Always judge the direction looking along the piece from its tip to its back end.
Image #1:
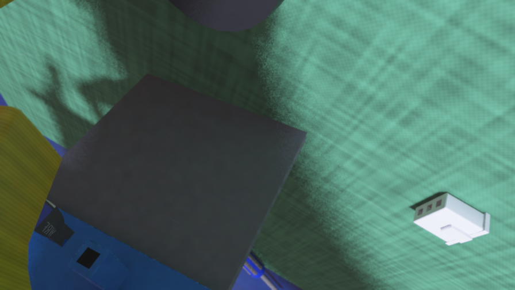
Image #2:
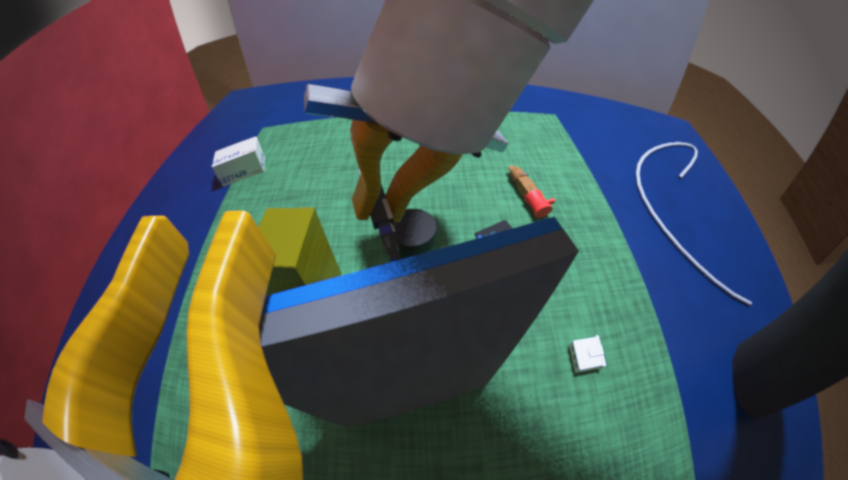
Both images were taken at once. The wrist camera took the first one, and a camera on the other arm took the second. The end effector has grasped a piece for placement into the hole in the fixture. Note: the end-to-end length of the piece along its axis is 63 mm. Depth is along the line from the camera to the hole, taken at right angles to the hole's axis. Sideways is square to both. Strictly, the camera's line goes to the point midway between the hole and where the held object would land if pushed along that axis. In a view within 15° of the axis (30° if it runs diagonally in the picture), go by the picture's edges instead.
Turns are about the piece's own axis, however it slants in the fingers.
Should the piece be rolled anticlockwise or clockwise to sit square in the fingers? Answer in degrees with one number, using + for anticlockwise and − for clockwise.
-26

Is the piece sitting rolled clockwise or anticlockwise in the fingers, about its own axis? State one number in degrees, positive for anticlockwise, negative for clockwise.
26
